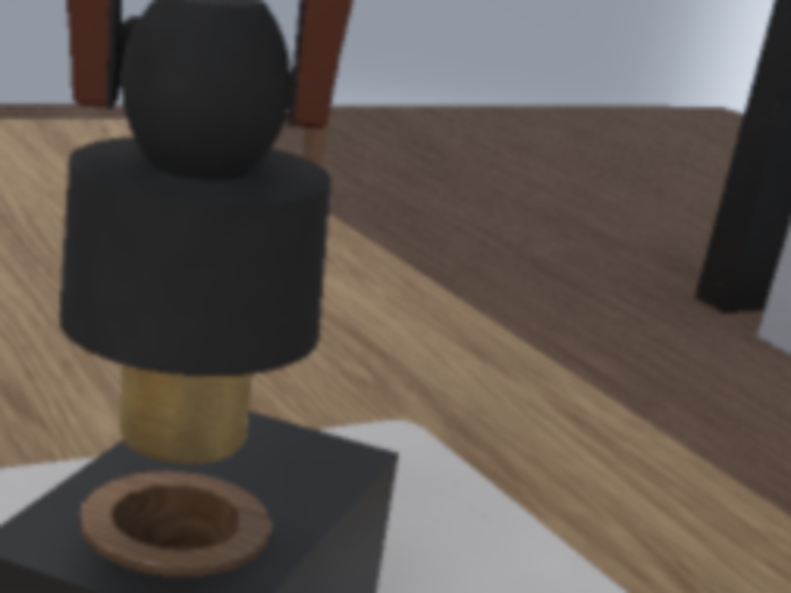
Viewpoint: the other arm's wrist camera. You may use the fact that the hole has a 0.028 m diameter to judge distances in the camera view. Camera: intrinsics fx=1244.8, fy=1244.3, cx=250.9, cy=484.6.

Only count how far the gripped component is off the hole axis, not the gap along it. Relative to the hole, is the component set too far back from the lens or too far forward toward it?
Too far back from the lens, 3.1 mm.

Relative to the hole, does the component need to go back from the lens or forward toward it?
Forward toward the lens, 3.1 mm.
